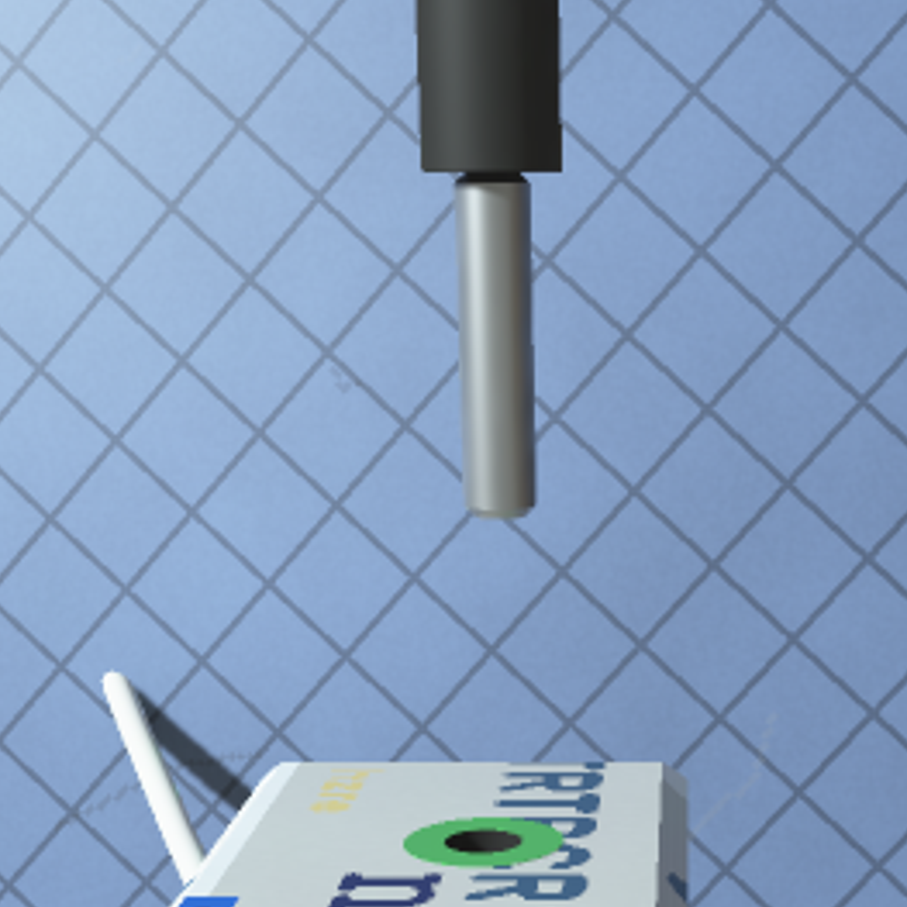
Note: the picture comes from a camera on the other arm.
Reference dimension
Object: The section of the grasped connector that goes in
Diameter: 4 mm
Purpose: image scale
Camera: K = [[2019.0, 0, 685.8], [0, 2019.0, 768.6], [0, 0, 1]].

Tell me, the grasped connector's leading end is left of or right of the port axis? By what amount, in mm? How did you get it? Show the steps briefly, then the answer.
Leading end at (500, 515), port at (483, 841)
Gap along the axis ≈ 18.9 mm
Pushed straight in, it lands at (508, 846)
Its miss has a component of 24.7 px right
Scale that way ≈ 17.54 px/mm
Offset = 24.7 / 17.54 = 1.4 mm
Final answer: 1.4 mm right
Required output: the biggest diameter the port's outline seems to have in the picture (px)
80
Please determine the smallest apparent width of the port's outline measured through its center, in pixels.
24
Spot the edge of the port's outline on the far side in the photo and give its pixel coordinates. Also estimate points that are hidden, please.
(483, 829)
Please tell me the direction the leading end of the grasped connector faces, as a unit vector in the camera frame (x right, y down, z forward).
[0.00, 0.96, 0.27]
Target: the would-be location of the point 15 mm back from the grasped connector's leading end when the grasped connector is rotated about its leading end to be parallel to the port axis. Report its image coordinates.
(493, 230)
